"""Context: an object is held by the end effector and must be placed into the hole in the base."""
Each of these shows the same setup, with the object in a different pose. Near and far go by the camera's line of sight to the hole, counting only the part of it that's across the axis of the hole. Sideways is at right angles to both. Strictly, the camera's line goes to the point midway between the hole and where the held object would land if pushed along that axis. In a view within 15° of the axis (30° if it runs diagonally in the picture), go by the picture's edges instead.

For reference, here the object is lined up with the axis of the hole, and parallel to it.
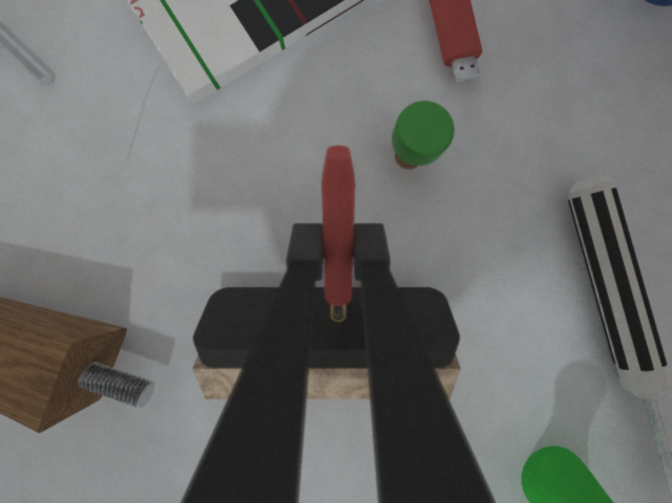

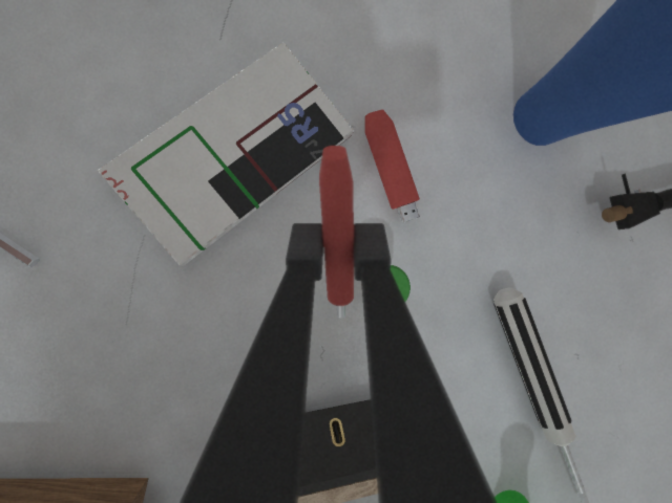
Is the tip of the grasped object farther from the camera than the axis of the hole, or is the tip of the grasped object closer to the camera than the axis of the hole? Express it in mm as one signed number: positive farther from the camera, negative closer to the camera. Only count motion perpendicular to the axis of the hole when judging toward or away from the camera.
+10.5

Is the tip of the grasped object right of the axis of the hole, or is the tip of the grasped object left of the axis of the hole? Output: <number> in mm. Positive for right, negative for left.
+1.1

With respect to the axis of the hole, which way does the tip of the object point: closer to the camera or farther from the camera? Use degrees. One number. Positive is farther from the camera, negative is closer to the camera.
0
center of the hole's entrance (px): (337, 431)

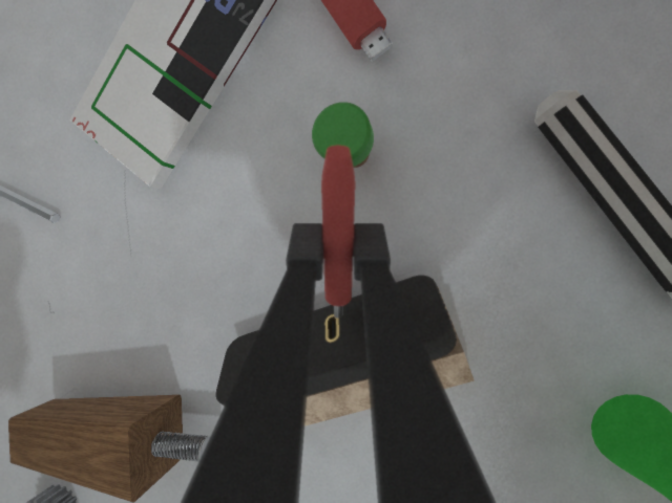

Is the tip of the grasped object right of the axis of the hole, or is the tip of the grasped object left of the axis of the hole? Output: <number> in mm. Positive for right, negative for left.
+4.8
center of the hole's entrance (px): (332, 327)

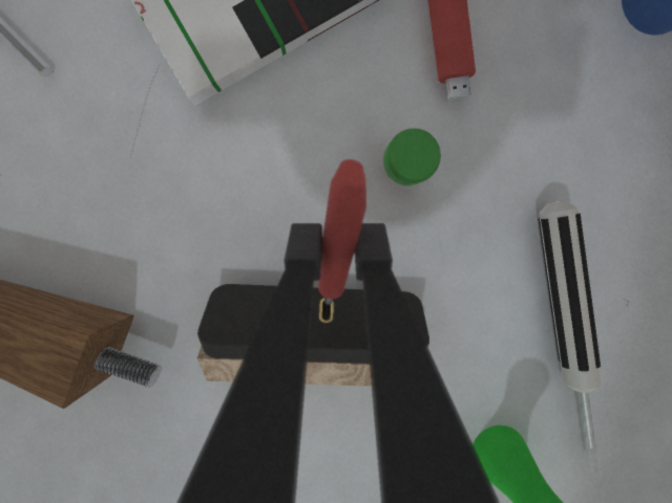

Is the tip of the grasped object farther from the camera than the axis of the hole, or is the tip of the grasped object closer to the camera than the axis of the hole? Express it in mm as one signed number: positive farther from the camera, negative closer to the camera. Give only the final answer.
-1.6

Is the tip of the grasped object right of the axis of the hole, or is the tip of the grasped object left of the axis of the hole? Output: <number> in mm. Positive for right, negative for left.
+0.1

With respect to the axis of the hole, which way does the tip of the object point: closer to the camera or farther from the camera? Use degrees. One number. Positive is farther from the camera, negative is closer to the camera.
+8
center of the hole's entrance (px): (326, 309)
